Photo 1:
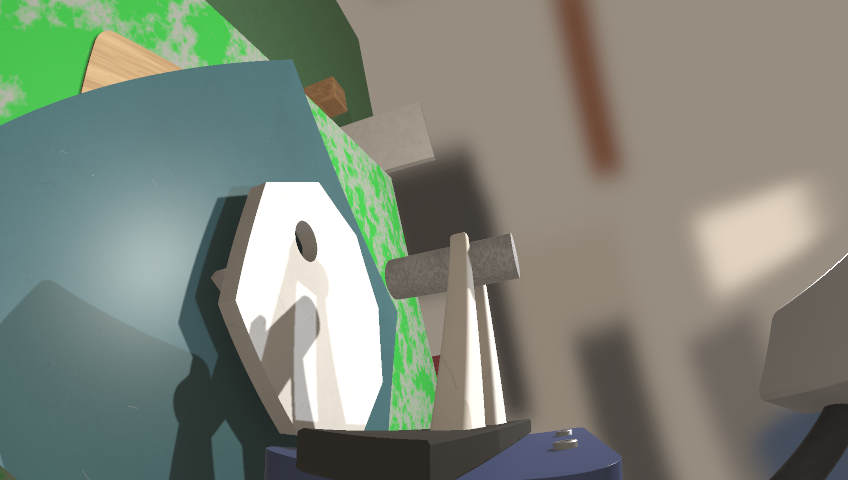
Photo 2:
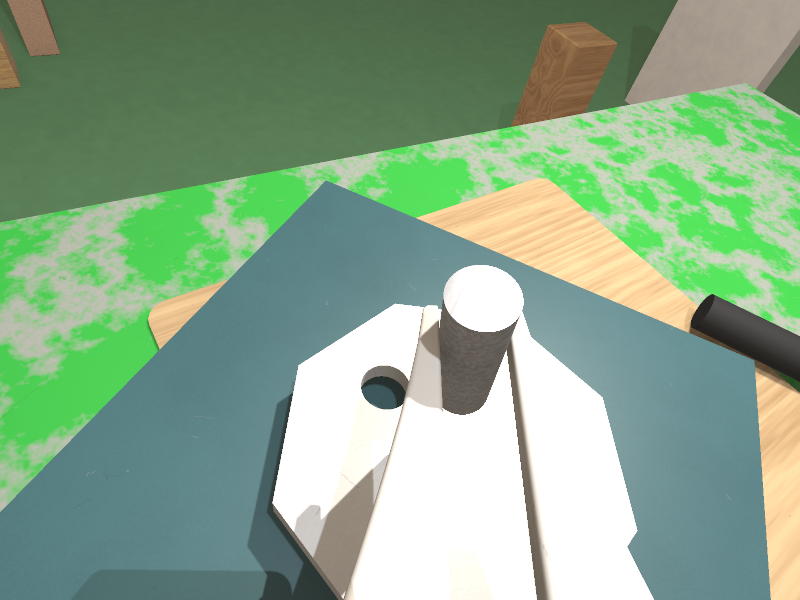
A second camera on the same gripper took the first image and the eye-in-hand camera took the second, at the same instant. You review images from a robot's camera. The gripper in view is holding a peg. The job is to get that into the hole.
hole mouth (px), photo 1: (306, 241)
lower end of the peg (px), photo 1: (394, 279)
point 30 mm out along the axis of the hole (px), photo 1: (386, 219)
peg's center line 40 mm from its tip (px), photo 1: (513, 256)
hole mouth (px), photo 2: (385, 386)
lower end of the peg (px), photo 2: (460, 387)
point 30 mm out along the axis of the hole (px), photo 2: (401, 327)
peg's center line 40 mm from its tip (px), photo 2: (482, 299)
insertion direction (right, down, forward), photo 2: [-0.16, 0.63, 0.76]
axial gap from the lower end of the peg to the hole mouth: 26.9 mm
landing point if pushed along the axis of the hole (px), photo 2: (437, 434)
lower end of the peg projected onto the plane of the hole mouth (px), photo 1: (325, 294)
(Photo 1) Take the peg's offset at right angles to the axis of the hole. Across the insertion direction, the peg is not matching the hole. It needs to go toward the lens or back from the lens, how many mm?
Toward the lens, 4.2 mm.
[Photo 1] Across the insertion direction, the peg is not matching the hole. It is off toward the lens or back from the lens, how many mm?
Back from the lens, 4.2 mm.
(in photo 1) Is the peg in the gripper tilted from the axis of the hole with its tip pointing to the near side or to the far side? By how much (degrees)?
far side, 12°
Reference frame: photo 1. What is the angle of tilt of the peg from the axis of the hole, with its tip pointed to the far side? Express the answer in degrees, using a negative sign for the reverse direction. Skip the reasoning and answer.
12
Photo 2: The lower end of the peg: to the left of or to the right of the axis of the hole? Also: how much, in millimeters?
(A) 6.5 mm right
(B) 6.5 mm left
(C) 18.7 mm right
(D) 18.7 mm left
C
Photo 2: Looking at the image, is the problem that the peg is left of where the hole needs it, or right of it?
It's right of it.
